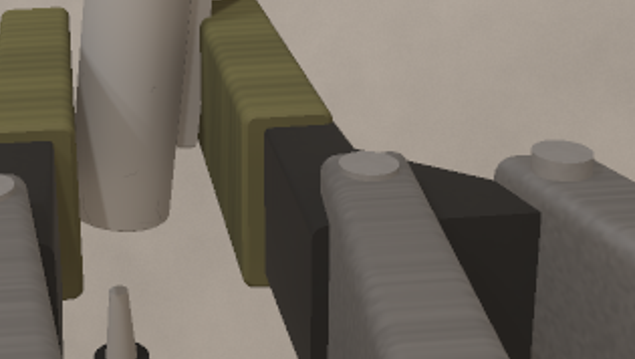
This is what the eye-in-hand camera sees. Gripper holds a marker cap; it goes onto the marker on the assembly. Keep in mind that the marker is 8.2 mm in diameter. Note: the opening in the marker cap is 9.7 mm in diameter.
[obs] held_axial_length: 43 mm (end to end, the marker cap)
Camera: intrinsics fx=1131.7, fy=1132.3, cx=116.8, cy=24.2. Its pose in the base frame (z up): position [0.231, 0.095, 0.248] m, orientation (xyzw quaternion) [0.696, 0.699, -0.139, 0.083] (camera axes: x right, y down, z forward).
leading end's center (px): (118, 210)
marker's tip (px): (118, 290)
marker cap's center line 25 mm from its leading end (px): (136, 12)
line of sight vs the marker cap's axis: 66°
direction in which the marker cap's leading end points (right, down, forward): [-0.08, 0.96, 0.26]
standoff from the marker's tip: 14 mm
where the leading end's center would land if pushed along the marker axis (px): (122, 308)
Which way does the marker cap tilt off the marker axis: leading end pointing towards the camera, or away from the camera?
towards
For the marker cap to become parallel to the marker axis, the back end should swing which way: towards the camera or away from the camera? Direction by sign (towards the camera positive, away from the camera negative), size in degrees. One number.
2
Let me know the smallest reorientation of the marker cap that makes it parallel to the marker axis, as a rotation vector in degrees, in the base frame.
[2, 4, 6]
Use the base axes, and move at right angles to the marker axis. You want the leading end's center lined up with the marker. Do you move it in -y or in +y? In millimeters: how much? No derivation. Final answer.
-y, 2 mm
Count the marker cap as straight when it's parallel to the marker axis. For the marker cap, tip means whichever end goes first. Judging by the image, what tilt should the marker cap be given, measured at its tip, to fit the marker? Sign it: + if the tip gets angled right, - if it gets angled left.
7°
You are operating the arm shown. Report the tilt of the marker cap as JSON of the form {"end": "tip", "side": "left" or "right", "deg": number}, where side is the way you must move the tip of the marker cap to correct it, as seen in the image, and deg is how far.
{"end": "tip", "side": "right", "deg": 7}
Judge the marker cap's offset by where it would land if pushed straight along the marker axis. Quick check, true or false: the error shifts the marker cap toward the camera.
True
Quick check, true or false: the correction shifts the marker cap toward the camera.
False
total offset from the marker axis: 5 mm
